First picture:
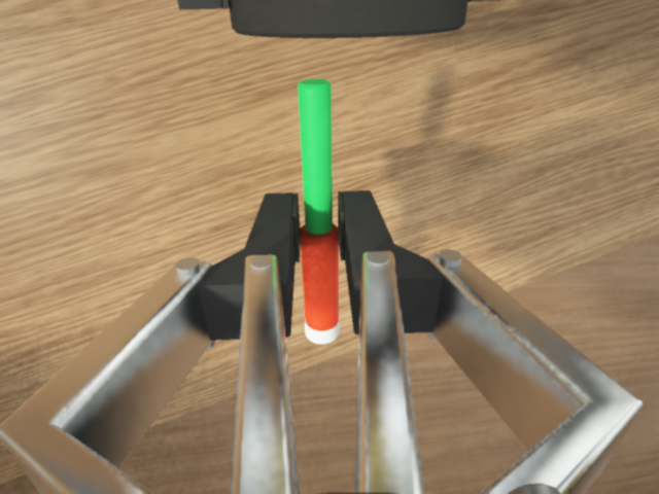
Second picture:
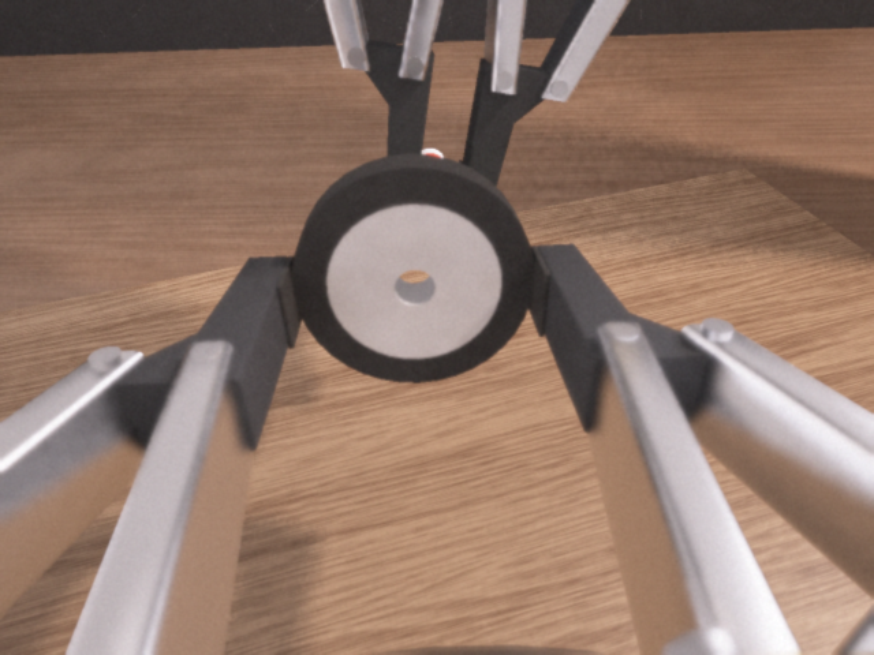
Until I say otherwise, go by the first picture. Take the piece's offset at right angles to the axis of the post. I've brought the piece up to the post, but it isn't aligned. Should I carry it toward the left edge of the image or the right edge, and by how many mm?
The left edge, 7.9 mm
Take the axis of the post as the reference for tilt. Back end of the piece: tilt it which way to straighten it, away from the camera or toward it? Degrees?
Toward the camera, 2°
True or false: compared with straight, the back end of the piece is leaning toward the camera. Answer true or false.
false
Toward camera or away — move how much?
1.3 mm toward the camera.
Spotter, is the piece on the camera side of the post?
No
